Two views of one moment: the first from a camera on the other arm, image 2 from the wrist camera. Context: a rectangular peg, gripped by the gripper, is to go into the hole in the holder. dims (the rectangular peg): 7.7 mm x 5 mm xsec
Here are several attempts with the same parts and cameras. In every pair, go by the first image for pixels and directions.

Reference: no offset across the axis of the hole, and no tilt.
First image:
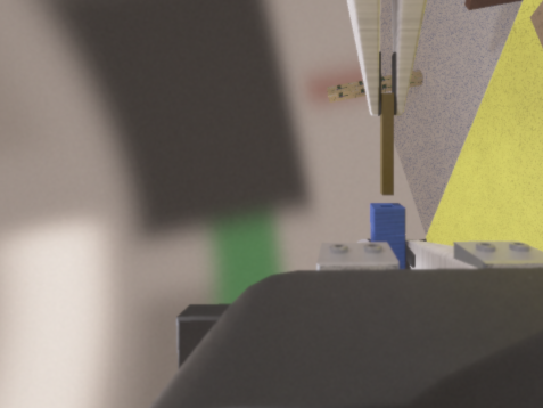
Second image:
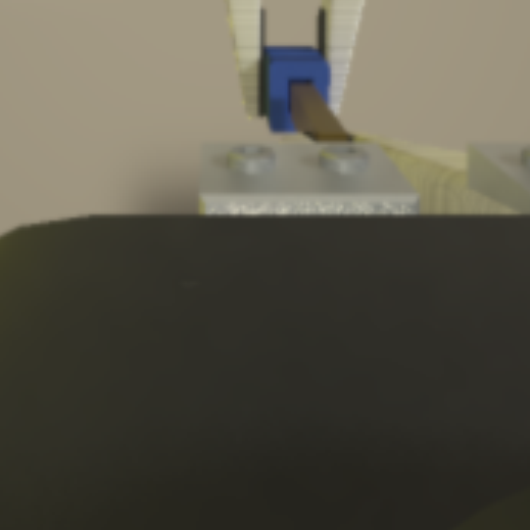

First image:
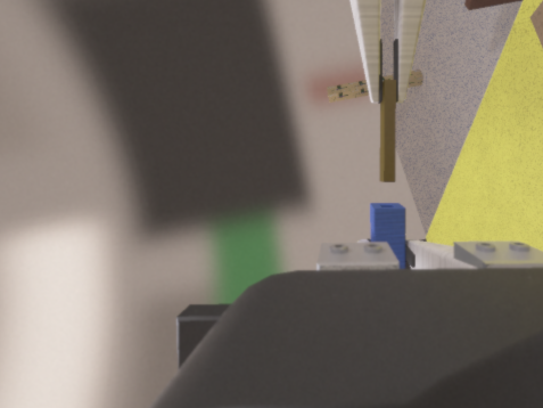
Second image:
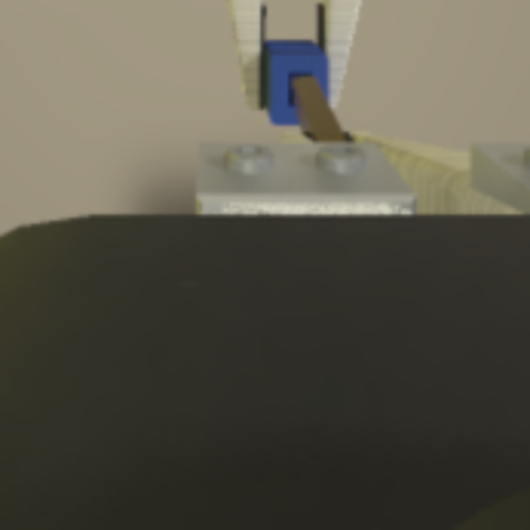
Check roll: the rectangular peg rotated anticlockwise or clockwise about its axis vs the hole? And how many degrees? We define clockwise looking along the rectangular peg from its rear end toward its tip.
Anticlockwise, 6 degrees

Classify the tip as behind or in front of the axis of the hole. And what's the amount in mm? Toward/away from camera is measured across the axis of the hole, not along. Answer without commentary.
In front, 1.3 mm

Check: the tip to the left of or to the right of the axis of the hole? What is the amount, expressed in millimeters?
Right, 0.1 mm

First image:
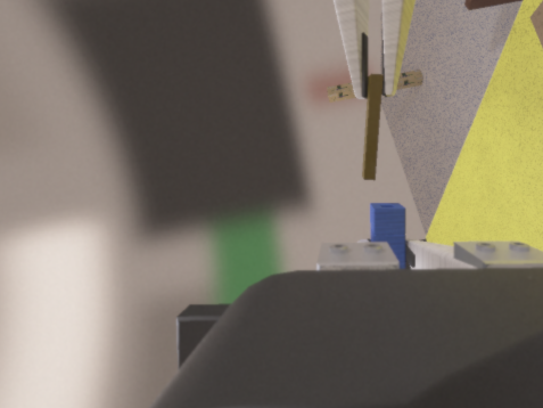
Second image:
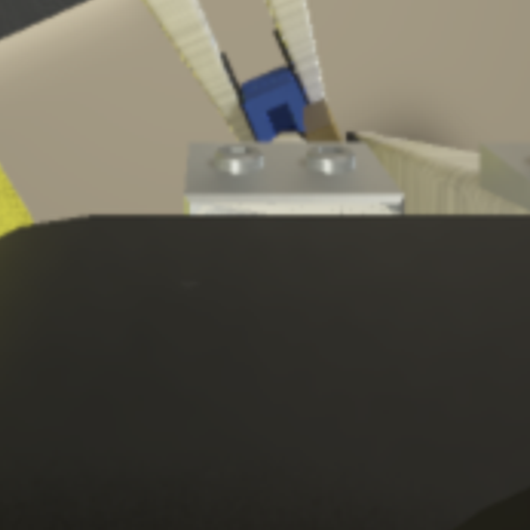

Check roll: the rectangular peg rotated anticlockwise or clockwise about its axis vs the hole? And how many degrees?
Anticlockwise, 2 degrees

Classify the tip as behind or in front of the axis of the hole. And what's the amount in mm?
In front, 1.7 mm

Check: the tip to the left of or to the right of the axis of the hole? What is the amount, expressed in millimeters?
Left, 8.2 mm
